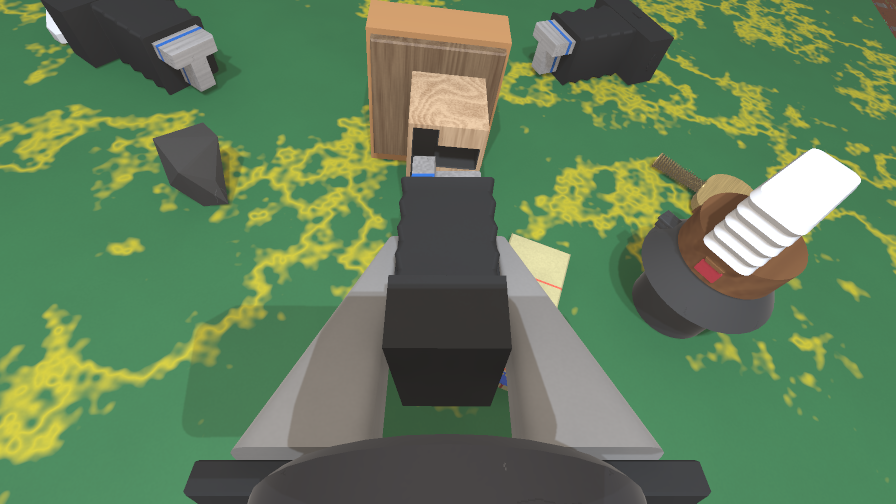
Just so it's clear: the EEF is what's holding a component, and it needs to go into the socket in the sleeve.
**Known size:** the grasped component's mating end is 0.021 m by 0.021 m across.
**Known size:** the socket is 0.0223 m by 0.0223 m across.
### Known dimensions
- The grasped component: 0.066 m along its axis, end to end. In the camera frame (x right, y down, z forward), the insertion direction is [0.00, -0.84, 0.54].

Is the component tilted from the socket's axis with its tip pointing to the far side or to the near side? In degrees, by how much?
Near side, 1°
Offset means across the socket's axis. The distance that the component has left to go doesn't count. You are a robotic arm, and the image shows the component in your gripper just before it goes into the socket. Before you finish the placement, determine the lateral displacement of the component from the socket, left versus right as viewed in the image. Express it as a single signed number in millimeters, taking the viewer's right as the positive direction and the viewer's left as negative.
+0.9 mm
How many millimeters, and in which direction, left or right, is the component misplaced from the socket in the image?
0.9 mm, right
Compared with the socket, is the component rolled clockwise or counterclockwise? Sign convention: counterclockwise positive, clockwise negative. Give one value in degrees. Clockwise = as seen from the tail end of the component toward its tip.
6
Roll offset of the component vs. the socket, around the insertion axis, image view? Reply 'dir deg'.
ccw 6
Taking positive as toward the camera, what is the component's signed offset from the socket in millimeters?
+1.8 mm
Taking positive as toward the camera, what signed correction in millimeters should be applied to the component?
-1.8 mm
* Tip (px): [447, 178]
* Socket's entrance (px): [444, 157]
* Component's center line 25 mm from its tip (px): [447, 242]
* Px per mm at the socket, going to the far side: 2.2
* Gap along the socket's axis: 11.8 mm
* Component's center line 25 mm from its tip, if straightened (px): [447, 241]
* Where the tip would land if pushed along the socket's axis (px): [447, 153]
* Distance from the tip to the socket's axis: 2.0 mm
